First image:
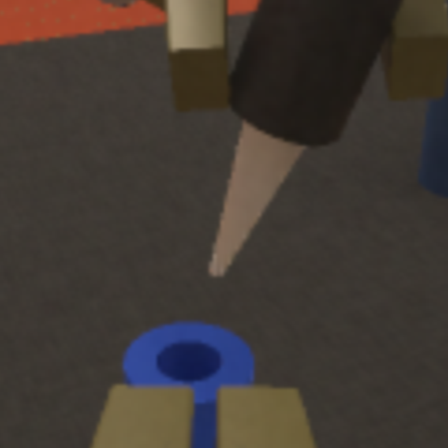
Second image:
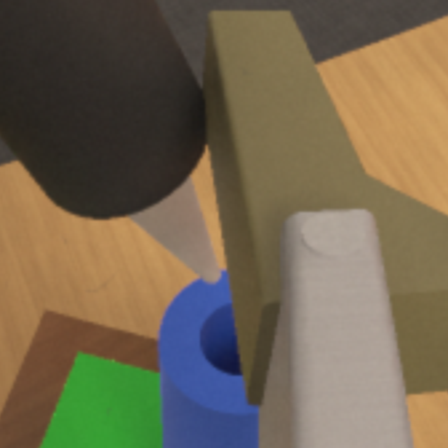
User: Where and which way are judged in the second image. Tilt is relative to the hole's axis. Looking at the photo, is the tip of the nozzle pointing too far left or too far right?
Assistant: It's pointing too far right.

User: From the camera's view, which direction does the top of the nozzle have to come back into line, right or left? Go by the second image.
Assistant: Right

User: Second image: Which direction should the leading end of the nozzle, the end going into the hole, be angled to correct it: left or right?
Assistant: left

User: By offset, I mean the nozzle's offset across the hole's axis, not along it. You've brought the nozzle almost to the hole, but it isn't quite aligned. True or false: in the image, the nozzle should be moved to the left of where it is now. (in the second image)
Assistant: False
